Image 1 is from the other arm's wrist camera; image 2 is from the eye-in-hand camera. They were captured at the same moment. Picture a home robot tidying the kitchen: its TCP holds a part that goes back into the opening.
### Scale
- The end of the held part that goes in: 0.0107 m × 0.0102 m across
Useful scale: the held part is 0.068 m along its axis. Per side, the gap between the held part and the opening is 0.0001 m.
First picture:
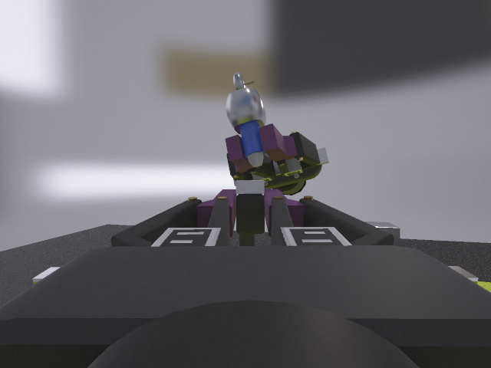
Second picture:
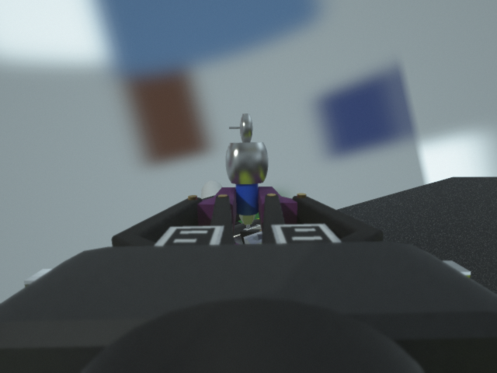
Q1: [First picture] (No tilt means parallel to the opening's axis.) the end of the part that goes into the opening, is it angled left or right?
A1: right

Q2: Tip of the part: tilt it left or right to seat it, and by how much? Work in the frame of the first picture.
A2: Left by 11°

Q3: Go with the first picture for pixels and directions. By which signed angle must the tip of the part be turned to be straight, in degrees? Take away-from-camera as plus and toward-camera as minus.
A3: +7°

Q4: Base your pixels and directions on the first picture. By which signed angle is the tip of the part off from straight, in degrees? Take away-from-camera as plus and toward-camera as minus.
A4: -7°

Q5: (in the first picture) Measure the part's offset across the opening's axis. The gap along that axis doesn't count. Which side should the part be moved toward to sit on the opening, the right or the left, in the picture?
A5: left

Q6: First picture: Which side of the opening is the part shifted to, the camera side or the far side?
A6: The camera side, 2 mm.

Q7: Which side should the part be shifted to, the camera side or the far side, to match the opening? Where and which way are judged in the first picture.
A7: The far side, 2 mm.

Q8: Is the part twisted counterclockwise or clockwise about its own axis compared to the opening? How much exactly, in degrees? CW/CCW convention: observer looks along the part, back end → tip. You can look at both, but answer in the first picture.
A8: Can't tell exactly from this view: somewhere between 26° clockwise and 4° counterclockwise. I'd look again from closer, or from another side.
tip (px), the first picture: [257, 165]
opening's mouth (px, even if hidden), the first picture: [250, 181]
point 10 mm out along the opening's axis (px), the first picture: [249, 166]
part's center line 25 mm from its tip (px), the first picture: [250, 131]
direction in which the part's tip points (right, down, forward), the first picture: [0.19, 0.97, -0.17]
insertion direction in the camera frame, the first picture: [0.01, 1.00, -0.05]
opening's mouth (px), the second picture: [260, 236]
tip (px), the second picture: [247, 223]
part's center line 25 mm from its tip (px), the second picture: [247, 185]
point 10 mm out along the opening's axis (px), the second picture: [256, 222]
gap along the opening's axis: 10 mm
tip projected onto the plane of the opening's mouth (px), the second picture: [251, 238]
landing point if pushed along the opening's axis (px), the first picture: [258, 180]
